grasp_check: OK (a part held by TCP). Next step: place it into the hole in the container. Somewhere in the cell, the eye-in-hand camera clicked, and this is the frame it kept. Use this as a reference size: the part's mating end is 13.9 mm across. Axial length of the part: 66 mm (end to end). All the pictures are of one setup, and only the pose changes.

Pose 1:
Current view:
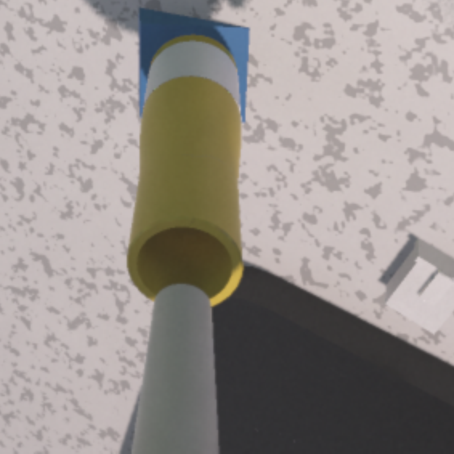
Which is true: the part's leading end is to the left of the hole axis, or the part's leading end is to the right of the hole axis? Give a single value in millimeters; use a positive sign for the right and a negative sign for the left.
0.0
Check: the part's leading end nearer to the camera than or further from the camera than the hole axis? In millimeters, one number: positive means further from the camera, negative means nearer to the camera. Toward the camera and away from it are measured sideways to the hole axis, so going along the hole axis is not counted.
0.0

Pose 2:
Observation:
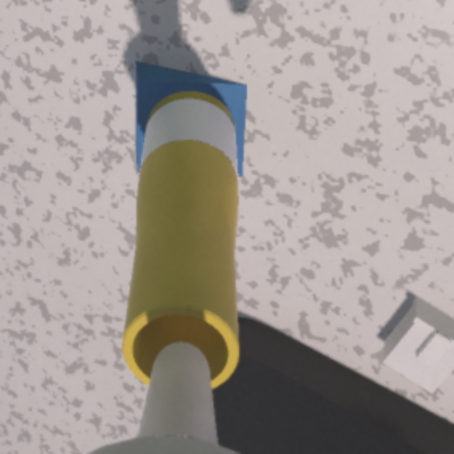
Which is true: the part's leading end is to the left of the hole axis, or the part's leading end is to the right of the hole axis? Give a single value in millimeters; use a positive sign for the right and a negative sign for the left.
0.4
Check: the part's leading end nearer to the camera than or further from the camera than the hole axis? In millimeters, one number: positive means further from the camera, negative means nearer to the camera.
-3.8

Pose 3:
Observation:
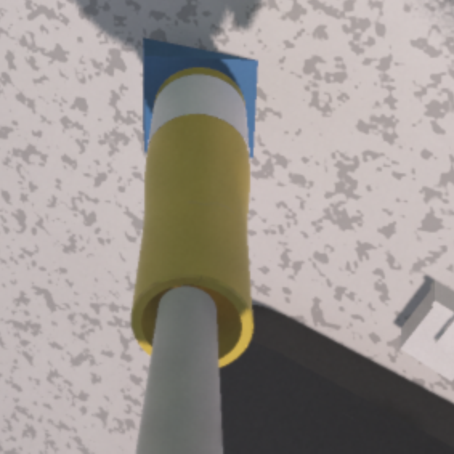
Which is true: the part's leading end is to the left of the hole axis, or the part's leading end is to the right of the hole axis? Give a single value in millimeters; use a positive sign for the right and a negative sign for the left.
-0.9
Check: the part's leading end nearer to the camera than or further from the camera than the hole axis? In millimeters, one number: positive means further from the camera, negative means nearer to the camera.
-4.8

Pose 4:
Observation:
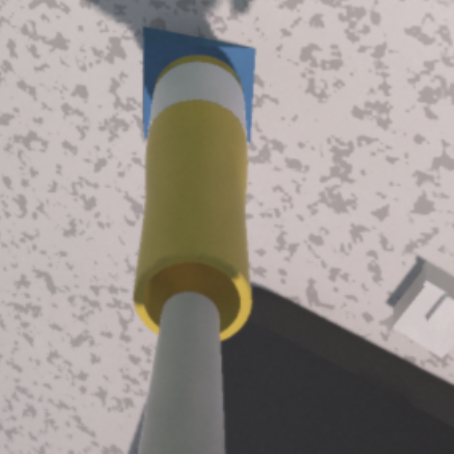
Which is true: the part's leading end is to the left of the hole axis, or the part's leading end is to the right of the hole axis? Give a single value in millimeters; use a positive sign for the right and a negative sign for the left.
-0.2
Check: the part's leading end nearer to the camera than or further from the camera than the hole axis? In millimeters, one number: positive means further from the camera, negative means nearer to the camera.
-2.8

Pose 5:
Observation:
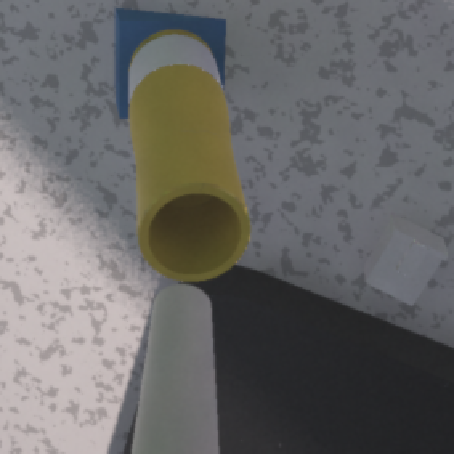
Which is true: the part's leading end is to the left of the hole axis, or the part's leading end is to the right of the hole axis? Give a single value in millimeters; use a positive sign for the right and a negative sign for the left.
-4.1
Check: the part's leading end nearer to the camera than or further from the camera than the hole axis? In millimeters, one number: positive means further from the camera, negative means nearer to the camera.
4.4

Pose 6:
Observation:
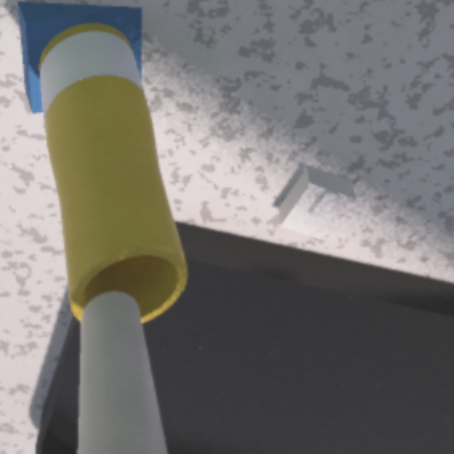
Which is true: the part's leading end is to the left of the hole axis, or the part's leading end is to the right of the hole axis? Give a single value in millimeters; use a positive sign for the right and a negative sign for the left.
-4.7
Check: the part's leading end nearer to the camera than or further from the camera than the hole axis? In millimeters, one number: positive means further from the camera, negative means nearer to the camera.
-0.7

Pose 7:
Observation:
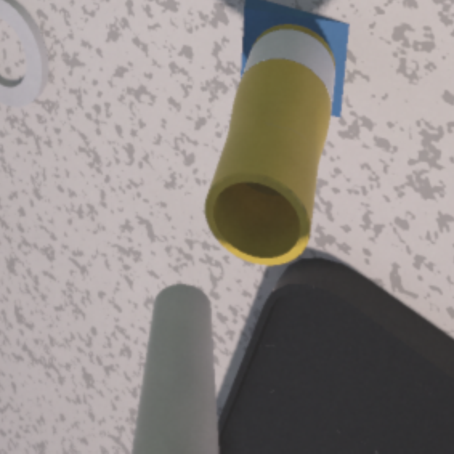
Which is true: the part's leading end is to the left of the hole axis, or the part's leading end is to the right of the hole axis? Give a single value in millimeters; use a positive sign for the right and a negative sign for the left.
-9.7
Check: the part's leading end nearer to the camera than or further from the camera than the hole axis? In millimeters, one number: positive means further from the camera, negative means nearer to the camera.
2.5

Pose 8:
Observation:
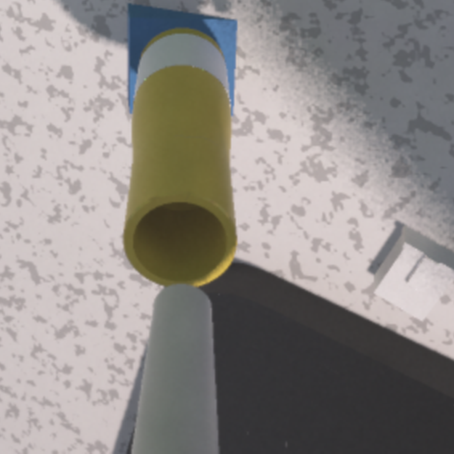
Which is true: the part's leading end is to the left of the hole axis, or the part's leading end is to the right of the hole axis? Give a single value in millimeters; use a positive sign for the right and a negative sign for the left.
0.6
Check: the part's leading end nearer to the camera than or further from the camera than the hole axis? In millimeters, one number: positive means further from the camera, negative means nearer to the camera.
3.5
